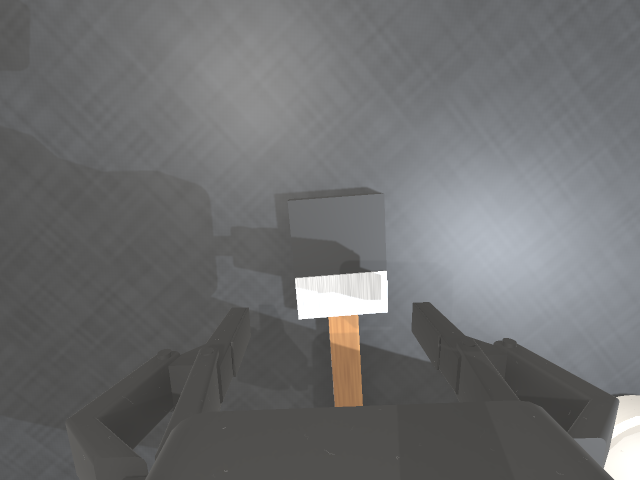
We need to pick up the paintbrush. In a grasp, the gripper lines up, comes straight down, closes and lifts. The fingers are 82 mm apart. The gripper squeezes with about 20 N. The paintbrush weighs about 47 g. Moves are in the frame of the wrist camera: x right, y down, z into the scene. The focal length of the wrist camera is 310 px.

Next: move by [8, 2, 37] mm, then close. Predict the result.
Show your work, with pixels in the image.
Open fingertips: [276, 309] and [407, 305]
Their height above the table: 5 mm
Way in: clear.
The fingers overlap it by 8 mm from their tips.
Width at the pads: 54 mm
Once gripped, the pads press on it head-on.
Weight: about 47 g
Center of mass: [341, 303], 3 mm horizontally from the middle of where it's gripped
The pads can hold that.
Answer: It's held firmly, and lifts cleanly.

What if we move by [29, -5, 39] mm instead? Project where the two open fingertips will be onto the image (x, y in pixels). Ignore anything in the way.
[310, 296] and [439, 293]

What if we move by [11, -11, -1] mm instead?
[271, 300] and [434, 296]

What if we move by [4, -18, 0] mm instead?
[257, 286] and [419, 281]

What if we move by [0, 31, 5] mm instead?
[252, 379] and [409, 373]

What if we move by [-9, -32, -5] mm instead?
[229, 258] and [397, 254]

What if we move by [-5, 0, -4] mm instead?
[238, 324] and [404, 319]

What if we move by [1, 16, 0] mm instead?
[251, 354] and [413, 348]
